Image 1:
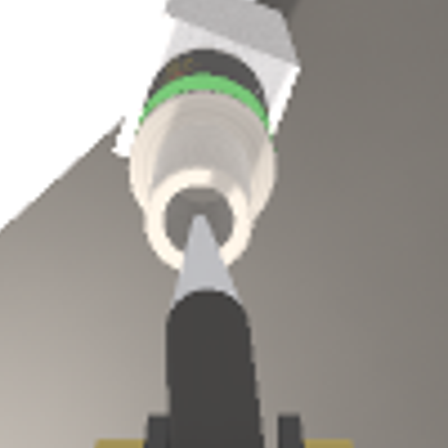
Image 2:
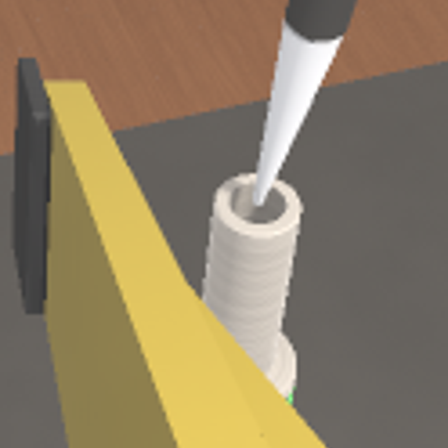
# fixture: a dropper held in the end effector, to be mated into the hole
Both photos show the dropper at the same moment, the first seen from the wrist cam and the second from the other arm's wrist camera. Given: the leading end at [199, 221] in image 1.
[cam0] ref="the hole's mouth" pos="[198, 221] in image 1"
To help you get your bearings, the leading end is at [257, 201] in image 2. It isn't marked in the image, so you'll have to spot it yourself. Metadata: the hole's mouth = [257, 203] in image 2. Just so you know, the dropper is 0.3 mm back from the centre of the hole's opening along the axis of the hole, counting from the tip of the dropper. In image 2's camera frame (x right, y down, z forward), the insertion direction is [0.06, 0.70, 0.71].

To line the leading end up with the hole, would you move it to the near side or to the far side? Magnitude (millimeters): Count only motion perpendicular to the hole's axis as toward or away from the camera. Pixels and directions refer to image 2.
0 mm

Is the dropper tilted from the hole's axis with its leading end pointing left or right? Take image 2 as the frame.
Left

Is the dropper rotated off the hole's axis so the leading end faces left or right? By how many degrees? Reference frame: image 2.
Left, 7°

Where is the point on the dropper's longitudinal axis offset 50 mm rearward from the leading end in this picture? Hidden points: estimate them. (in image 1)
[209, 356]

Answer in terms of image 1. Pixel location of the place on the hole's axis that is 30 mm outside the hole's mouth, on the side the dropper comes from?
[195, 268]

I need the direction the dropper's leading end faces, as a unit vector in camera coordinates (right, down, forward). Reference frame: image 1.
[-0.03, -0.46, 0.89]

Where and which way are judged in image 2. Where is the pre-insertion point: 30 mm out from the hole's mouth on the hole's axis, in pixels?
[276, 74]

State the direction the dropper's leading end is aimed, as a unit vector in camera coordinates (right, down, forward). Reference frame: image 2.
[-0.06, 0.70, 0.72]

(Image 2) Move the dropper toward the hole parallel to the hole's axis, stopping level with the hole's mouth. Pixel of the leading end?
[257, 202]

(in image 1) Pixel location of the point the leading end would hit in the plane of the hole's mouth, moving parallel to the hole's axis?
[200, 220]
